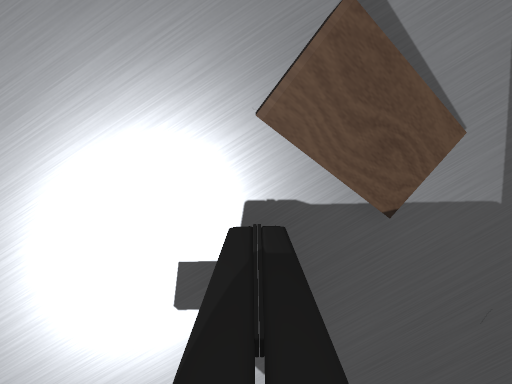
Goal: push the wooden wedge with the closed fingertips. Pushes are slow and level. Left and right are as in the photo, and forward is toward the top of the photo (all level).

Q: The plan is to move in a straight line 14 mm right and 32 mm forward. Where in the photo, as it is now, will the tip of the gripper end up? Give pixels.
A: [306, 130]

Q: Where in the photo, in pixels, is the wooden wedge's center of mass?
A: [348, 108]

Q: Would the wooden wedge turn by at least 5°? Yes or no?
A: Yes
